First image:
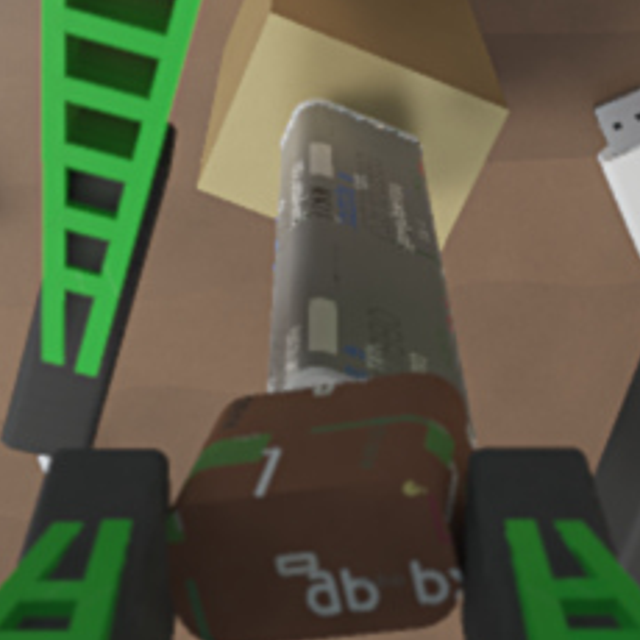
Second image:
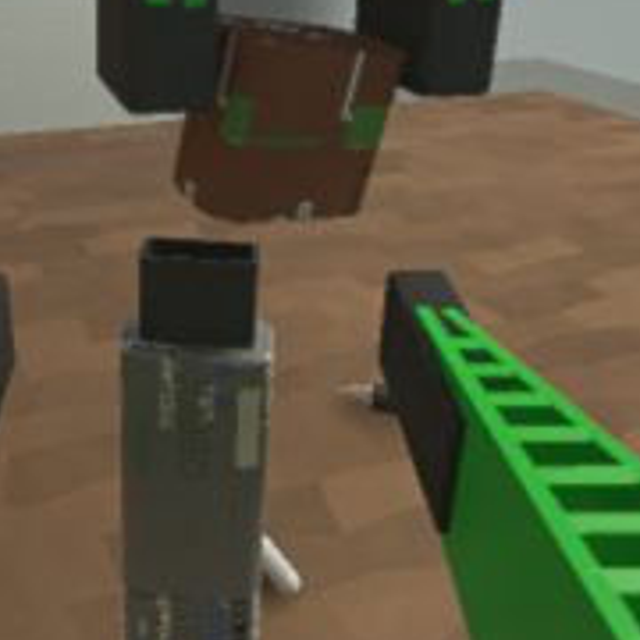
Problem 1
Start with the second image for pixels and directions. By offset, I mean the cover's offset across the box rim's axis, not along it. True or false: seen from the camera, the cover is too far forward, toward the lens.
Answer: True

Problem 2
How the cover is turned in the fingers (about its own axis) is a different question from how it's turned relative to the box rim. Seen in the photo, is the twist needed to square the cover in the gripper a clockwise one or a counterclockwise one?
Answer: It's a clockwise twist.

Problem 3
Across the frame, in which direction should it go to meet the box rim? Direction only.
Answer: left

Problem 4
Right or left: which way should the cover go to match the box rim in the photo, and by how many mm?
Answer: Left, 8.6 mm

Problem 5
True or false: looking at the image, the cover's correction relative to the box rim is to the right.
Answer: False

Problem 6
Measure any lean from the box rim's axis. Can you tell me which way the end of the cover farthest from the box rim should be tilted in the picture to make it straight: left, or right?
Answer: Left

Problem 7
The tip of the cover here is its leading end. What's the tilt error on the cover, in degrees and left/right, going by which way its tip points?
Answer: 10° left

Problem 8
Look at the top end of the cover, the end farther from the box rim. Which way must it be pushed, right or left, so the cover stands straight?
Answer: Left

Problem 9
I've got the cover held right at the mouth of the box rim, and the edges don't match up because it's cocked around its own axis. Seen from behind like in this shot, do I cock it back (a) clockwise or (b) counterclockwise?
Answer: a

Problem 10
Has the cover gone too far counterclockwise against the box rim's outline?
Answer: Yes
